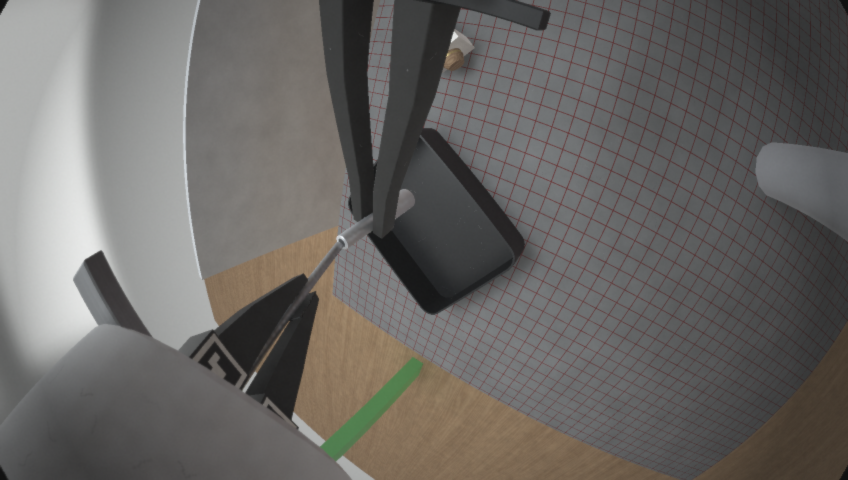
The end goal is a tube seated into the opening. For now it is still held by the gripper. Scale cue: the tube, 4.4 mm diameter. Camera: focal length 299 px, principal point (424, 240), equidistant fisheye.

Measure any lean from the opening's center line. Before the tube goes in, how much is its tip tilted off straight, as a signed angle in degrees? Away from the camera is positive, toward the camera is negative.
+14°
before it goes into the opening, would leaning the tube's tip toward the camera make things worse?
no
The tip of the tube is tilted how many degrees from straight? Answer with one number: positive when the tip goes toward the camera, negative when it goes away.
-14°
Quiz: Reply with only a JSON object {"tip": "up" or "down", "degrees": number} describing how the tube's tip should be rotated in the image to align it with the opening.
{"tip": "down", "degrees": 12}
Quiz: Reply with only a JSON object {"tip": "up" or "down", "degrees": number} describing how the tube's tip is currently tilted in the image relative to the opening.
{"tip": "up", "degrees": 12}
